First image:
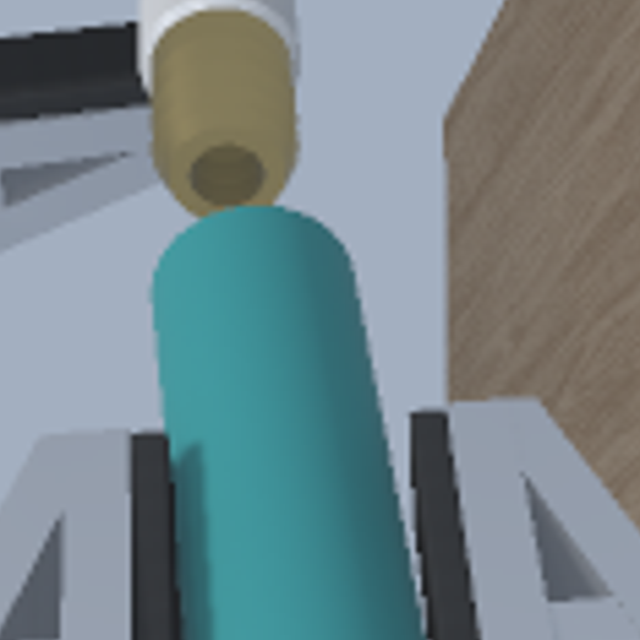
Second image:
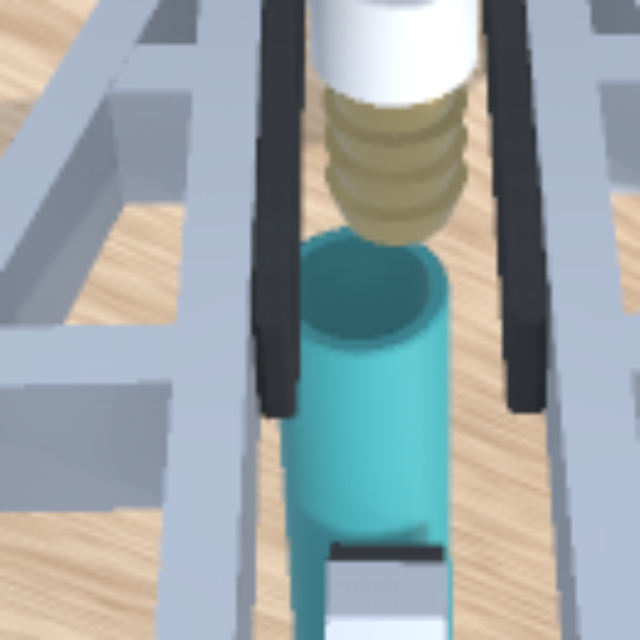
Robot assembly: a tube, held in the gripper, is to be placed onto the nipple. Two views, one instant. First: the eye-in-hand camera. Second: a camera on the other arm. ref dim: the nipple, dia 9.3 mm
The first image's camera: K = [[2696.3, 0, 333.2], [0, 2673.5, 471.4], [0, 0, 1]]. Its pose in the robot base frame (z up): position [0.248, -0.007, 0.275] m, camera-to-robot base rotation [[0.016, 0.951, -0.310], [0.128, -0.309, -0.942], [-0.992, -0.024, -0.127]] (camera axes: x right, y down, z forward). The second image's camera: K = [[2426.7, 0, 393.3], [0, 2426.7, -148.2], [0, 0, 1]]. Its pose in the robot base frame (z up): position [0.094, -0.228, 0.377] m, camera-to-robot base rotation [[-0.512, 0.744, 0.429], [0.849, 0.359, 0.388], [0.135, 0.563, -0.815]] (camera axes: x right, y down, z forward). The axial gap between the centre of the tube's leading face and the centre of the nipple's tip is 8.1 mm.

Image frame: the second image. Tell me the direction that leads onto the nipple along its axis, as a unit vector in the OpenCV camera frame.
[-0.01, -0.83, -0.55]
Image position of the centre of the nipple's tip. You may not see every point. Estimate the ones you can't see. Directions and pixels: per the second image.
(396, 207)
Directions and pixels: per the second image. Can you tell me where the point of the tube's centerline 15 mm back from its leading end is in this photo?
(365, 433)
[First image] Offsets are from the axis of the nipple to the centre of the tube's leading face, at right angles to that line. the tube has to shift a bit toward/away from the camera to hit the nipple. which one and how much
toward, 2.6 mm
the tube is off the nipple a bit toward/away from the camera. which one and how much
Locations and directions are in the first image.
away, 2.6 mm
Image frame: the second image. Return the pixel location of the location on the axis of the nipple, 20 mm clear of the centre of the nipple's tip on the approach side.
(400, 421)
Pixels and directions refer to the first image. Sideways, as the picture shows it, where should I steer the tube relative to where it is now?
Further left
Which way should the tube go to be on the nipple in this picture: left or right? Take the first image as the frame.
left
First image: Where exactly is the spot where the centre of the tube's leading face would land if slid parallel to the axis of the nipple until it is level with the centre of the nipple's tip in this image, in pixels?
(247, 209)
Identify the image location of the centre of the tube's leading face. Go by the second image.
(359, 286)
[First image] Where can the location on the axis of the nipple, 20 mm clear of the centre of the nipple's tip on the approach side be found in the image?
(238, 375)
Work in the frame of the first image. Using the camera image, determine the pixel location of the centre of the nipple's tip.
(227, 175)
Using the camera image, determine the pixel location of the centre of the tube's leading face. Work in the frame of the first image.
(253, 286)
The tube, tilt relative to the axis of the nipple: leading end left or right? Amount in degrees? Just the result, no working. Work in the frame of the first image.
3° left
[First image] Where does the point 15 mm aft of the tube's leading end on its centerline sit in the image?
(276, 443)
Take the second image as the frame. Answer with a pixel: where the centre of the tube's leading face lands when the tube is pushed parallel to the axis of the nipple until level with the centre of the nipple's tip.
(357, 196)
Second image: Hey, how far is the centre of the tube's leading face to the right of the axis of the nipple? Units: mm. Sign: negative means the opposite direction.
-2.6
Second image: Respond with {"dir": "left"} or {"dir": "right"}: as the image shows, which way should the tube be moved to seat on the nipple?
{"dir": "right"}
